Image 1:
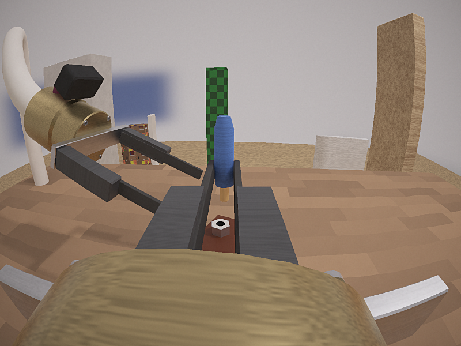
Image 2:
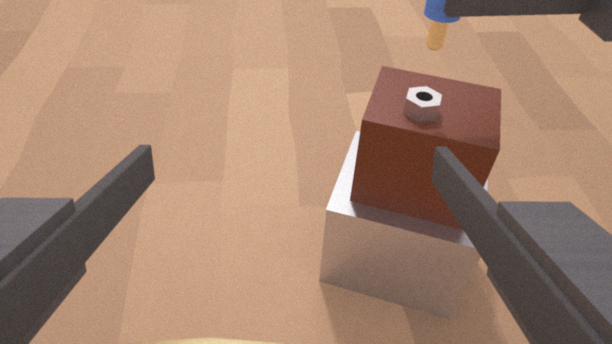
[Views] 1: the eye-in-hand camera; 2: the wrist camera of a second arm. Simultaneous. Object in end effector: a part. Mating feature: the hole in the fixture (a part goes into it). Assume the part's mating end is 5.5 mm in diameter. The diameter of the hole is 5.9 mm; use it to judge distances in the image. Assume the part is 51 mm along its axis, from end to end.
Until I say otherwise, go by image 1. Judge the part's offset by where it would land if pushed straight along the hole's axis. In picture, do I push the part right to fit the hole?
No
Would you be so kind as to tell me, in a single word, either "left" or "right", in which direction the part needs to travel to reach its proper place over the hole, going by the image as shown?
left
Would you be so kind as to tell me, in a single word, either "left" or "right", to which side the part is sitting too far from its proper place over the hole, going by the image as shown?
right
